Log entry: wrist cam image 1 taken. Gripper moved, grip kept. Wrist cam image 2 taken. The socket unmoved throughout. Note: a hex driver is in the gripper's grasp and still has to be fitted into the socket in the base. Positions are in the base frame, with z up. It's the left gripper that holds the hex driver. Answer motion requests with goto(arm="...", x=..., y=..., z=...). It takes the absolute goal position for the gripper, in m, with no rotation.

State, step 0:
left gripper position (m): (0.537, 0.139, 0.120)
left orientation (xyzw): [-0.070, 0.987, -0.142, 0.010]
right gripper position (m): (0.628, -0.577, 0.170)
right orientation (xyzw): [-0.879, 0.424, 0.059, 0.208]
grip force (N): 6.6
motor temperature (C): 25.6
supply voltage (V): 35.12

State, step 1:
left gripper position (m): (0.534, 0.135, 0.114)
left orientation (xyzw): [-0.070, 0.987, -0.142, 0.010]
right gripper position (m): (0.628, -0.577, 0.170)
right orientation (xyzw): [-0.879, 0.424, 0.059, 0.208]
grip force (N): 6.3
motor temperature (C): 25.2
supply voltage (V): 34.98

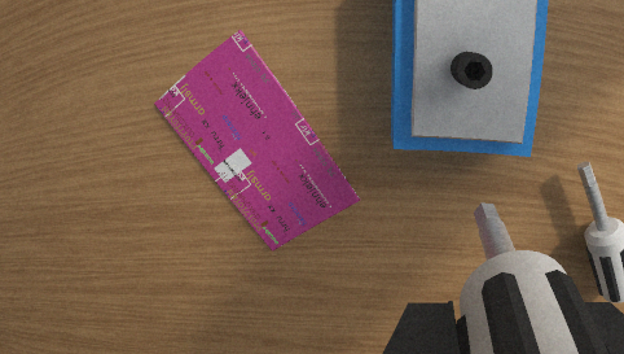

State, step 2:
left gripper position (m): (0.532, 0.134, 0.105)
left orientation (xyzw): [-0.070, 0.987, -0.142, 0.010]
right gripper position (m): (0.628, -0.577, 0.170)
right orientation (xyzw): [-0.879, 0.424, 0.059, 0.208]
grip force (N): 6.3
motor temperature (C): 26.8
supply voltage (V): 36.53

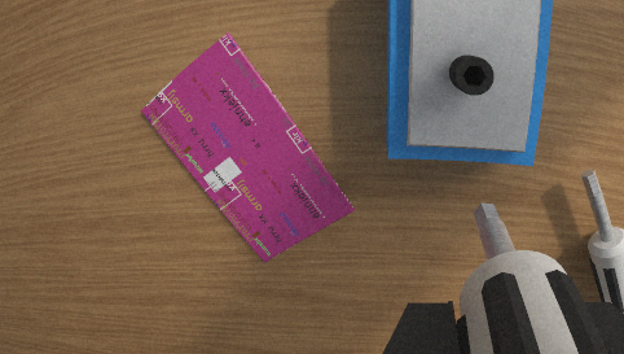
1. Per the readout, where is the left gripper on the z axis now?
0.105 m
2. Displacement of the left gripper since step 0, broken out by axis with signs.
(-0.005, -0.005, -0.015)
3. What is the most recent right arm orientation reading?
[-0.879, 0.424, 0.059, 0.208]
